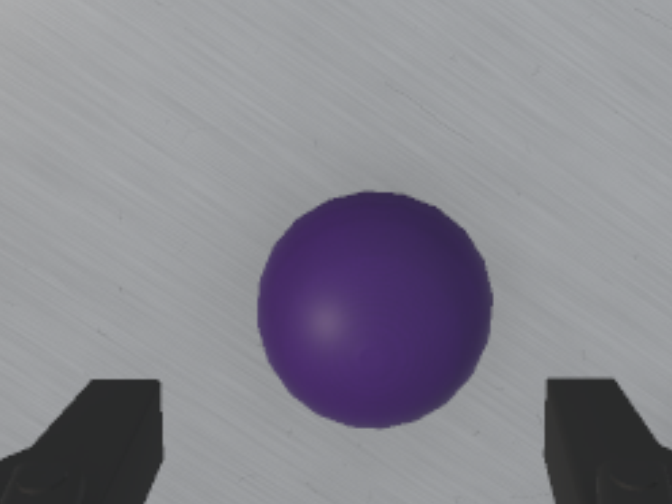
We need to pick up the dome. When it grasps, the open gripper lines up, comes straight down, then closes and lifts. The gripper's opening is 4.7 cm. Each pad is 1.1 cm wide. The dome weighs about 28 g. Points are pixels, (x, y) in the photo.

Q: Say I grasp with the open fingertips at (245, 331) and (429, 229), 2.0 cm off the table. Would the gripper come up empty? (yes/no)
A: yes
